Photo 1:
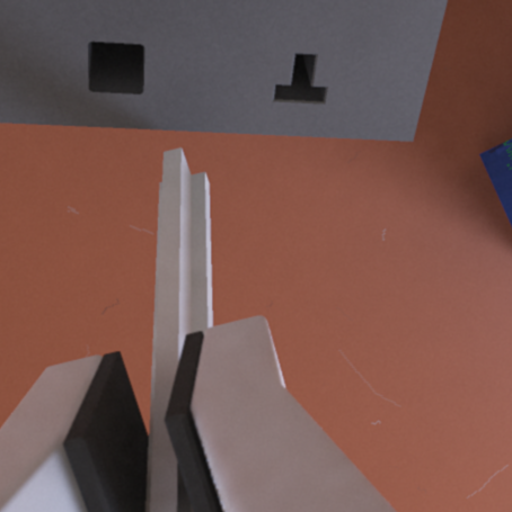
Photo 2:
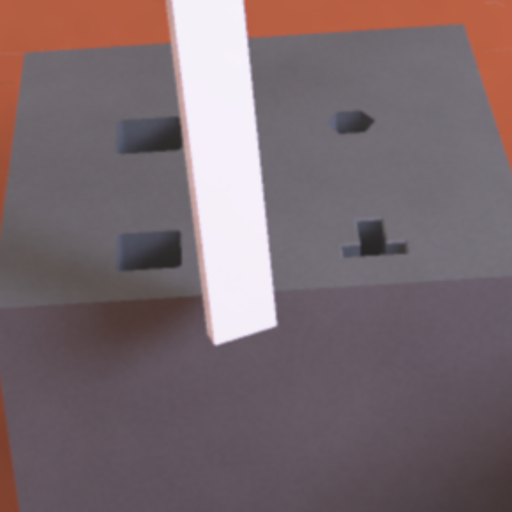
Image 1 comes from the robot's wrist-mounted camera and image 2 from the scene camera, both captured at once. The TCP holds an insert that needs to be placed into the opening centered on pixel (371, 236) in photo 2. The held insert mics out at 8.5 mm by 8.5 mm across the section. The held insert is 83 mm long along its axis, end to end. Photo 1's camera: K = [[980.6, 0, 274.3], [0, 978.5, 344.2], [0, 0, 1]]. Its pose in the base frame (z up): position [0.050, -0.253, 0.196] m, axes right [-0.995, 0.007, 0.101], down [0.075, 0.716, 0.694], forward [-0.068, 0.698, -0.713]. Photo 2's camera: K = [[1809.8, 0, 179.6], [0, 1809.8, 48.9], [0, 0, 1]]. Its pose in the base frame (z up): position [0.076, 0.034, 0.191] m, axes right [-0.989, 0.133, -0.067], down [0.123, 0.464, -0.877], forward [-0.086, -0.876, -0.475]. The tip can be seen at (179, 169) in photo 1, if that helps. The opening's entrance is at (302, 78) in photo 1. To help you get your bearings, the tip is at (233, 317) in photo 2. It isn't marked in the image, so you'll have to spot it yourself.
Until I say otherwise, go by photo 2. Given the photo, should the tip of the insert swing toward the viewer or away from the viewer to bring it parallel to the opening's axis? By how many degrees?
1° away
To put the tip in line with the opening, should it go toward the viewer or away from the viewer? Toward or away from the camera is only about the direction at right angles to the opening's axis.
away
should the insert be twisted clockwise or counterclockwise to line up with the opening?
clockwise
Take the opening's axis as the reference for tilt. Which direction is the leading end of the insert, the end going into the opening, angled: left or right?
right
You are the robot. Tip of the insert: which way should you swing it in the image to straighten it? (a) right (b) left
b
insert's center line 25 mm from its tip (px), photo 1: (178, 256)
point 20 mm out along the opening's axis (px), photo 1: (318, 143)
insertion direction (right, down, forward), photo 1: [-0.10, -0.69, 0.71]
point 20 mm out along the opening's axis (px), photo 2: (369, 111)
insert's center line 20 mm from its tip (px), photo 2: (218, 186)
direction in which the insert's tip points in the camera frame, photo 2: [0.11, 0.88, 0.46]
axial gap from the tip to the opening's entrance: 1 mm
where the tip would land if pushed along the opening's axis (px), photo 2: (234, 326)
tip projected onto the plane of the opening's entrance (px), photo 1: (179, 165)
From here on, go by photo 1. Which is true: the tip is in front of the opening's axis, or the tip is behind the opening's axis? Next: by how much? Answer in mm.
14 mm behind
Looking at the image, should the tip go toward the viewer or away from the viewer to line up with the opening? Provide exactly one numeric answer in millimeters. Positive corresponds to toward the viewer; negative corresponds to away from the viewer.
+14
